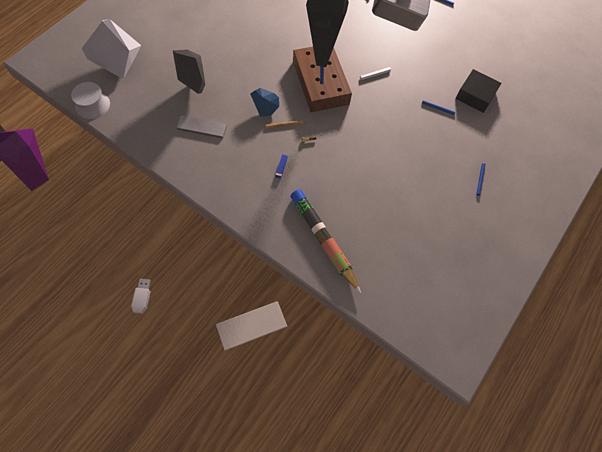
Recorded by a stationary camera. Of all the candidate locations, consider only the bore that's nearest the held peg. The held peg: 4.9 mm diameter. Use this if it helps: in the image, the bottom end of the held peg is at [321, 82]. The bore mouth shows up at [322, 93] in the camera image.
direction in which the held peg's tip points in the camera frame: [0.02, 0.39, 0.92]
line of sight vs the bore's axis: 40°
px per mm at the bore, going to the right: 0.7
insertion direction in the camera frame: [-0.04, 0.41, 0.91]
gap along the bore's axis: 19 mm
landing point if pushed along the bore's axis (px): [320, 92]
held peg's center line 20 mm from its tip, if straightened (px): [323, 72]
